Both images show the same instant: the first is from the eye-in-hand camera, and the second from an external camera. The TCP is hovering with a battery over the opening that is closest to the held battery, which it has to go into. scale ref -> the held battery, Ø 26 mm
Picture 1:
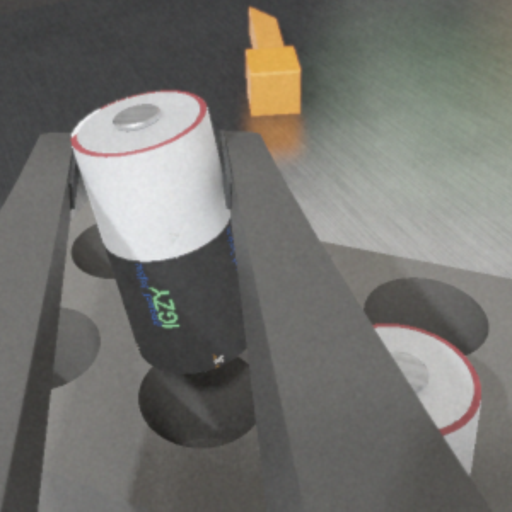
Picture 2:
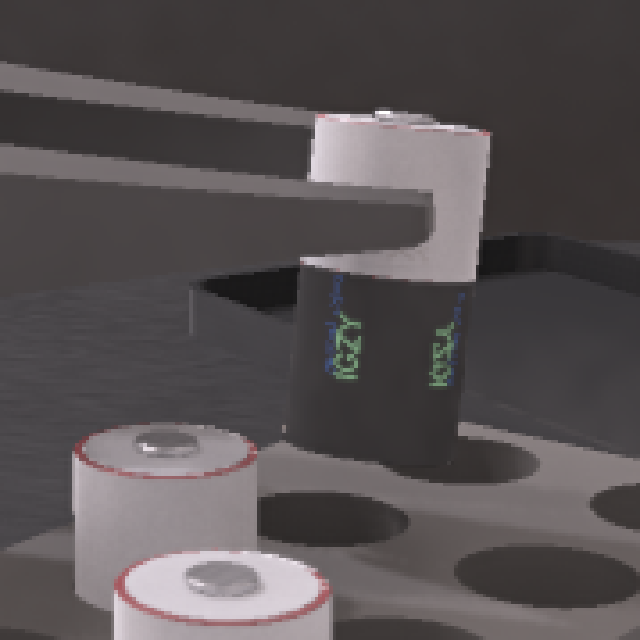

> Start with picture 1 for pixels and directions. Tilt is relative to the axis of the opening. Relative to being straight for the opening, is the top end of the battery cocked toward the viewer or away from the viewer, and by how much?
Away from the viewer, 4.1°

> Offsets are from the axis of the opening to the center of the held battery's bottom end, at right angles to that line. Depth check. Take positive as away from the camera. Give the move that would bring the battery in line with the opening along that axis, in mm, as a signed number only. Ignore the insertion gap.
-6.8

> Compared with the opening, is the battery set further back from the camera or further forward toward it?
Further back

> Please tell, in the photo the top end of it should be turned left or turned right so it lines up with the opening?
right

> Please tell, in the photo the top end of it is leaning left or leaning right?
left

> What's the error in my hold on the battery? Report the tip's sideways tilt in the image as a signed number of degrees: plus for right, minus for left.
8.8°
